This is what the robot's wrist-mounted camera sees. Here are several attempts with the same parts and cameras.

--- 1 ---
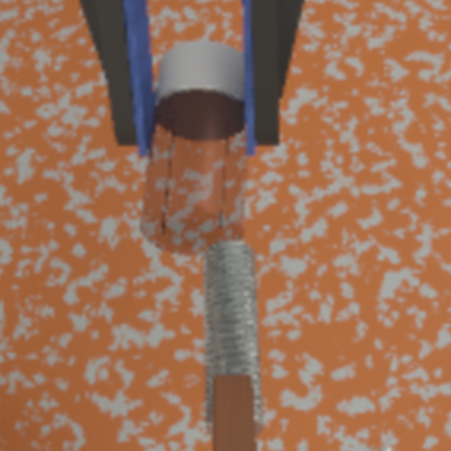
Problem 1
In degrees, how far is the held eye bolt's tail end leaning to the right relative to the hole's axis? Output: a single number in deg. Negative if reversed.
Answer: +4
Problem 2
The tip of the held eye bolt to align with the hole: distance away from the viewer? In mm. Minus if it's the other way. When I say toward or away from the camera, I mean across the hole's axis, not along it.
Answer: -3
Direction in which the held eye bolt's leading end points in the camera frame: [-0.03, -0.89, 0.46]

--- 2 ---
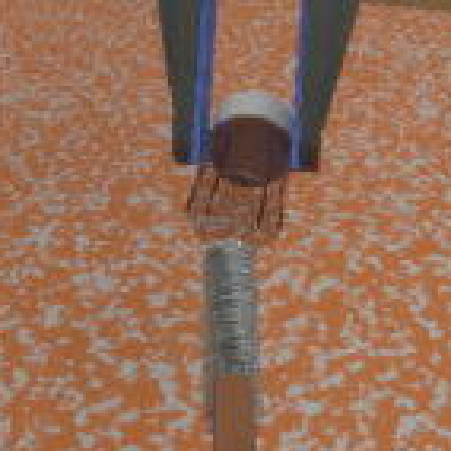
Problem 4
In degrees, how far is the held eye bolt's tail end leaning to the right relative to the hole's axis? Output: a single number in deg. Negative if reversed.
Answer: +11
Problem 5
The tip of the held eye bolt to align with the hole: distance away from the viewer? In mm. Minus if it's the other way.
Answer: -3
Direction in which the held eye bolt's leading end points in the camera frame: [-0.03, -0.89, 0.46]

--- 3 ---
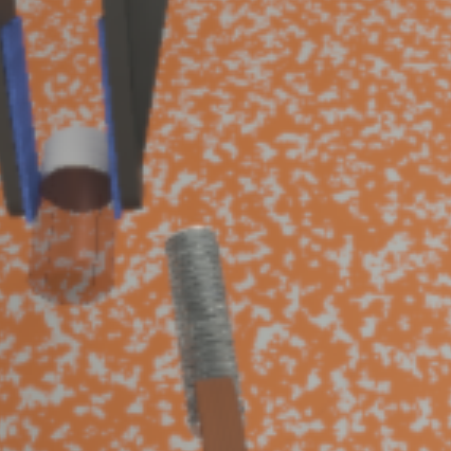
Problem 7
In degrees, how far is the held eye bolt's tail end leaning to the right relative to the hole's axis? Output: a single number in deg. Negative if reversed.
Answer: +7
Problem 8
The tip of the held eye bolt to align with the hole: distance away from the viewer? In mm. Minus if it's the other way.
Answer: +28
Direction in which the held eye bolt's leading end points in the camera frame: [-0.15, -0.93, 0.34]

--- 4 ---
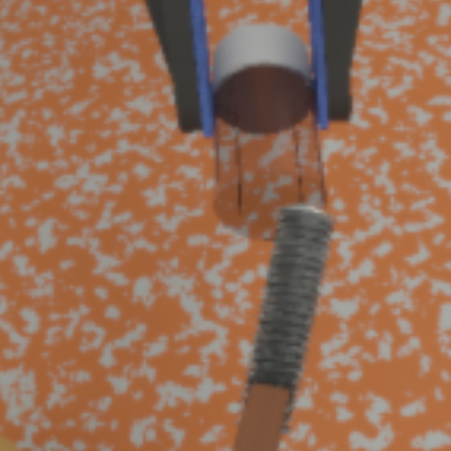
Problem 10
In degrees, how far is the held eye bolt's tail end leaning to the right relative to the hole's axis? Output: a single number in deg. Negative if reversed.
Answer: -16
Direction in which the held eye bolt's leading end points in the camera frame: [0.21, -0.98, 0.06]

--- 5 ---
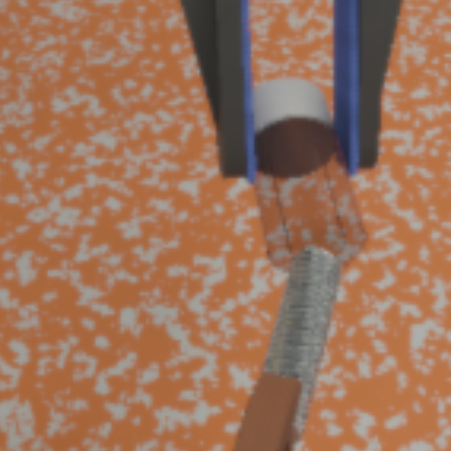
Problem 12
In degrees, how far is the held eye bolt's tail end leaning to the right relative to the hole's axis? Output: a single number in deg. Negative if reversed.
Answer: -21
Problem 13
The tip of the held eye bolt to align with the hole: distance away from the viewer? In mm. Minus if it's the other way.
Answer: -1
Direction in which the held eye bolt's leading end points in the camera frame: [0.24, -0.85, 0.47]

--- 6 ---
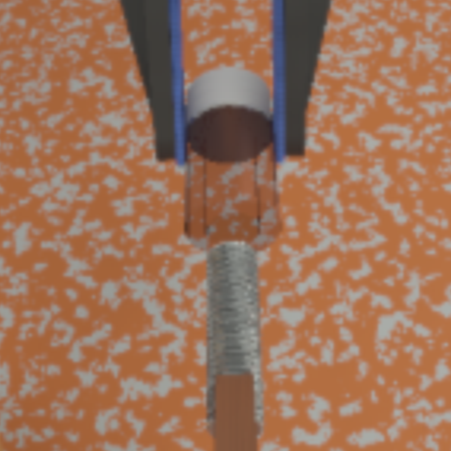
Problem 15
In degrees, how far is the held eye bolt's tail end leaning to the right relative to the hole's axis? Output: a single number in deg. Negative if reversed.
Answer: -1
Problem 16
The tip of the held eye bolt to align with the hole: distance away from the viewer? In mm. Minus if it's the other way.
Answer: +2
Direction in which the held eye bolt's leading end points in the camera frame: [-0.02, -0.88, 0.47]

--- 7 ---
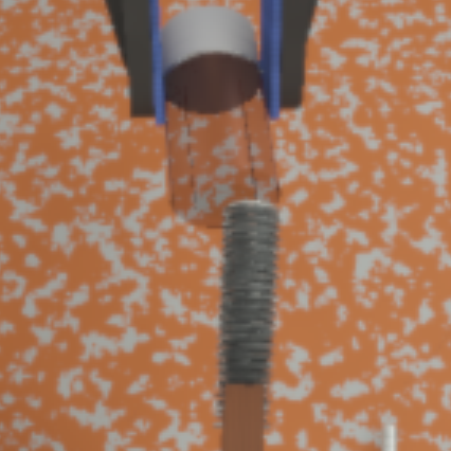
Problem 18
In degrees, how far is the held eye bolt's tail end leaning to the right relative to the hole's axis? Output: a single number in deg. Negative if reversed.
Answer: -10
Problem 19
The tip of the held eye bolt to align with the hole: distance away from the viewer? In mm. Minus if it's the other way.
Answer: +3
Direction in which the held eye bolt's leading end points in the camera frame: [0.05, -1.00, 0.06]
